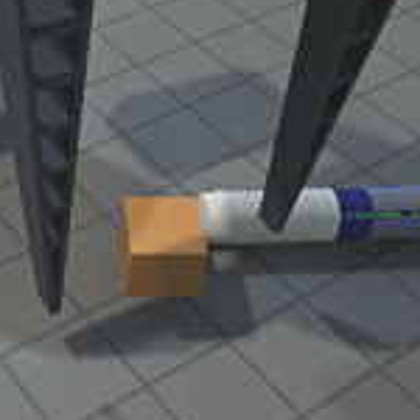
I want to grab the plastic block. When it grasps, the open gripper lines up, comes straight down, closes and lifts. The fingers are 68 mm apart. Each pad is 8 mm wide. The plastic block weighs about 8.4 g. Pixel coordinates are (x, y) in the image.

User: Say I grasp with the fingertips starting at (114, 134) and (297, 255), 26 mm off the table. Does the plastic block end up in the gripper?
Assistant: No.
